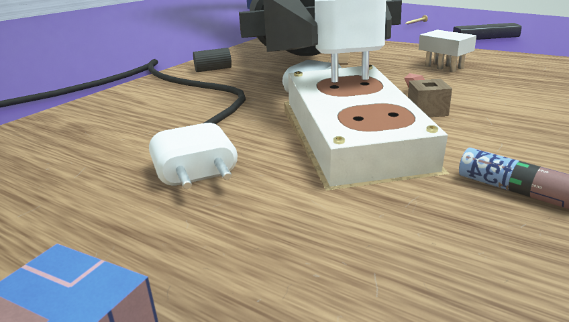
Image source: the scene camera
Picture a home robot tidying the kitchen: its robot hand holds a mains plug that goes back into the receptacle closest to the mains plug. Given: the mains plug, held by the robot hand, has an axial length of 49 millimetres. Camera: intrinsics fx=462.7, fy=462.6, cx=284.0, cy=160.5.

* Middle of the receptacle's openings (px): [349, 85]
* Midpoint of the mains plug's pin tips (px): [350, 81]
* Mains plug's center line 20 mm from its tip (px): [350, 47]
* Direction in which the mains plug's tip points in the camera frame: [0.05, 0.94, 0.34]
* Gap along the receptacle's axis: 1.8 mm
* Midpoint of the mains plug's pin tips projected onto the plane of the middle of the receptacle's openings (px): [350, 83]
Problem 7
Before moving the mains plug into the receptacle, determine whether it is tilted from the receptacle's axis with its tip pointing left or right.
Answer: Right
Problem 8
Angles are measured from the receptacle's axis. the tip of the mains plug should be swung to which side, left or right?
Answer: left
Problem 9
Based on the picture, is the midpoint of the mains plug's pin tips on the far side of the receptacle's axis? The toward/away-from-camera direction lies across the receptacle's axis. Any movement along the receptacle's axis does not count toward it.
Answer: Yes
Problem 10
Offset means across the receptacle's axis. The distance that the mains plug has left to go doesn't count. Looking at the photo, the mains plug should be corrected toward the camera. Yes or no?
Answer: Yes
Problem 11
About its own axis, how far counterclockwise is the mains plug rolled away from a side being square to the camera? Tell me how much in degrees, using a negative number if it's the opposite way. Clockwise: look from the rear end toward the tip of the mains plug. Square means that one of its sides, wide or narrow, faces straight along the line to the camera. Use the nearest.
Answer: +18
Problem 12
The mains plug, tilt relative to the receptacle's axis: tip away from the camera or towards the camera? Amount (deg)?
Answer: 11 degrees towards
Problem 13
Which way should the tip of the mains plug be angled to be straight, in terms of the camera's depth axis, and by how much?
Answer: Away from the camera, 11°
